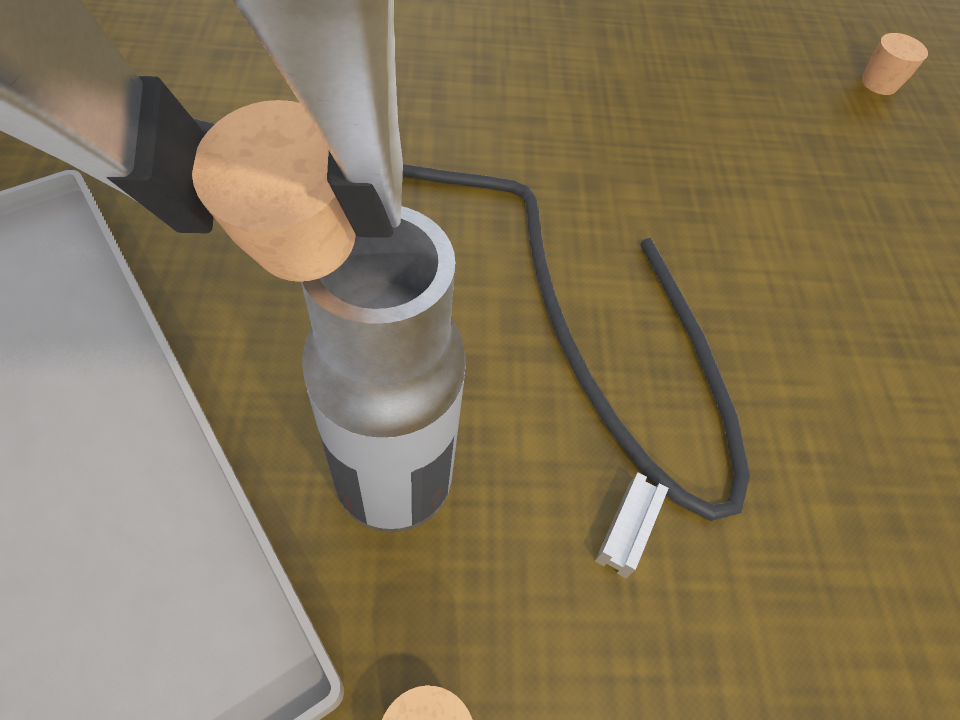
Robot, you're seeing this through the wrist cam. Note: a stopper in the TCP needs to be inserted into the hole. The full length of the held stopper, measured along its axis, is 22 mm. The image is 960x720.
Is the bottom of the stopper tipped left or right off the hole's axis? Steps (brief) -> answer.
Bottom at (304, 235)
20 mm back along its center line: (275, 171)
If it were straight, that would be at (287, 153)
The difference has a component of 13.8 px left
At about 6.25 px/mm, that's 13.8 / 6.25 = 2.2 mm
Its upper end leans asin(2.2 / 20) = 6° that way, so its bottom points right
So: Right
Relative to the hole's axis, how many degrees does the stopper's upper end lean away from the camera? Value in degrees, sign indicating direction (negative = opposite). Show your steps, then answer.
Bottom at (304, 235)
20 mm back along its center line: (275, 171)
If it were straight, that would be at (287, 153)
The difference has a component of 14.9 px closer to the camera
At about 4.21 px/mm, that's 14.9 / 4.21 = 3.5 mm
Its upper end leans asin(3.5 / 20) = 10° that way, so its bottom points farther from the camera
So: -10
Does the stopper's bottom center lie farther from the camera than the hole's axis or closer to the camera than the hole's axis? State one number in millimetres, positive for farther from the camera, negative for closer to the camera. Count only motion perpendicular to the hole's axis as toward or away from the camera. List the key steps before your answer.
Bottom at (304, 235), hole at (377, 259)
Gap along the axis ≈ 4.1 mm
Pushed straight in, it lands at (307, 249)
Its miss has a component of 17.8 px farther from the camera
Scale that way ≈ 3.9 px/mm
Offset = 17.8 / 3.9 = 4.6 mm
So: +4.6
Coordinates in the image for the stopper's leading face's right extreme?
(355, 227)
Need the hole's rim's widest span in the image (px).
122 px
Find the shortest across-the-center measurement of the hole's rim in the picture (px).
93 px
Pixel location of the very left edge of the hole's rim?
(316, 266)
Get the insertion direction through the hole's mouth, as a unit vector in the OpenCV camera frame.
[-0.08, 0.52, 0.85]
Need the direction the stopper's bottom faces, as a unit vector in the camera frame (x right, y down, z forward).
[-0.01, 0.35, 0.94]
